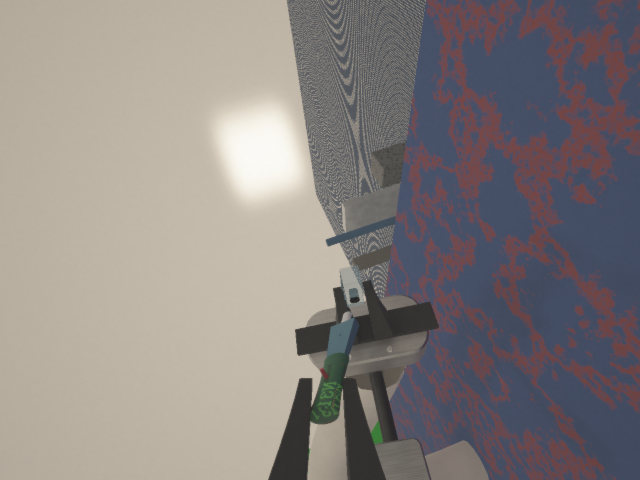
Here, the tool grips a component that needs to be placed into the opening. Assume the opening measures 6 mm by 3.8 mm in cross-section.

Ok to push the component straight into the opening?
Not yet. Swing the component's rear end 11 deg right, pivoting on its tip. Turn it 17 deg clockwise, as seen from its rear end. Shift the component 5 mm right and 5 mm towards the camera. Then guide it straight in.

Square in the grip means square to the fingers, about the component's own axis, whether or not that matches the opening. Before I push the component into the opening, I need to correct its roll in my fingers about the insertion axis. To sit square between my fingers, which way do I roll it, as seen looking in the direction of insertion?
Clockwise
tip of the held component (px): [347, 314]
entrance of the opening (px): [354, 300]
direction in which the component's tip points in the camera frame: [0.21, -0.31, 0.93]
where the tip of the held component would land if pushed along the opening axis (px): [347, 308]
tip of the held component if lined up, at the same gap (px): [355, 305]
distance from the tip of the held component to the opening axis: 7 mm
